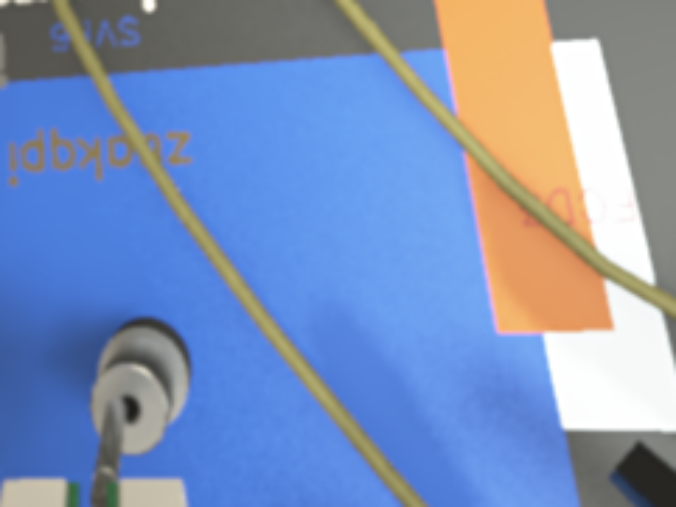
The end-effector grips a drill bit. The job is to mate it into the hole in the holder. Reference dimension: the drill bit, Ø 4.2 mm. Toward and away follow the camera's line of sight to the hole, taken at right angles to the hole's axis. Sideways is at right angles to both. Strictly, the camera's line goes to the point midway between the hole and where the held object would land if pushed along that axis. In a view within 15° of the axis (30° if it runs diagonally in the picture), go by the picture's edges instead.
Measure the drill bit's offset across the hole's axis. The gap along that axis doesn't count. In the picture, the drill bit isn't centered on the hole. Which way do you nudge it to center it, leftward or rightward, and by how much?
Rightward, 2 mm
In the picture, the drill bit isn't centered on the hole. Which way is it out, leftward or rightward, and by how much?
Leftward, 2 mm
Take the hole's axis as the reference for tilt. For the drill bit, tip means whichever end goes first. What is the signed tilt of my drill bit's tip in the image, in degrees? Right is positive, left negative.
-7°
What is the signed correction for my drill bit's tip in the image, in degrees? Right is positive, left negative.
7°
